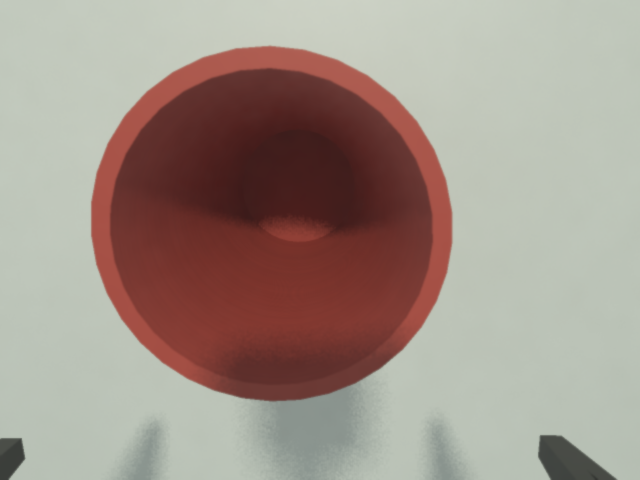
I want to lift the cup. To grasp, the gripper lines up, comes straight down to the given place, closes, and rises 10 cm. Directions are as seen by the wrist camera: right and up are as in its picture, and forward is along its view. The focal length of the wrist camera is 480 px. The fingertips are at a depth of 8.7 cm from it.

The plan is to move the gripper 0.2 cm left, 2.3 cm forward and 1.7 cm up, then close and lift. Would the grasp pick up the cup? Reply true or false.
false

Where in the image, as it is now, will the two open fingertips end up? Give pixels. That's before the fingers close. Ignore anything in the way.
(74, 332) and (481, 328)
